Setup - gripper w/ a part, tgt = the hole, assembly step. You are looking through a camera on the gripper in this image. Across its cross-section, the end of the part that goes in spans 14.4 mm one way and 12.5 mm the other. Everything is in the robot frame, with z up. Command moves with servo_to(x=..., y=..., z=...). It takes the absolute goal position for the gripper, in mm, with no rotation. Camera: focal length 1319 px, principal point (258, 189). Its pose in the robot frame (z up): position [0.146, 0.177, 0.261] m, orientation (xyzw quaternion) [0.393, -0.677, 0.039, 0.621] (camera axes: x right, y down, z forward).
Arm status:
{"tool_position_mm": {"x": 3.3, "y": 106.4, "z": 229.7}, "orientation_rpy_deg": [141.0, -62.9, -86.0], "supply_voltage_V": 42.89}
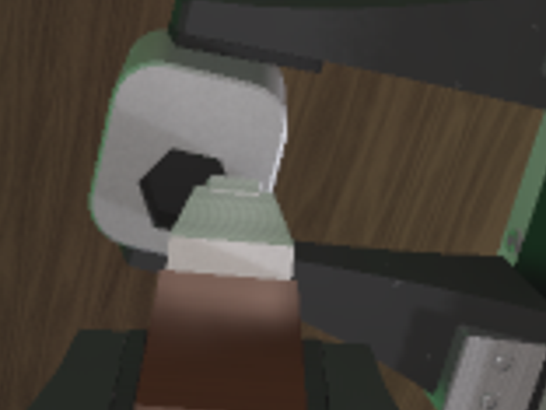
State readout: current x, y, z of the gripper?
{"x": 3.3, "y": 106.4, "z": 229.7}
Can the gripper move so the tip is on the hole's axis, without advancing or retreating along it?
servo_to(x=4.5, y=108.8, z=222.7)
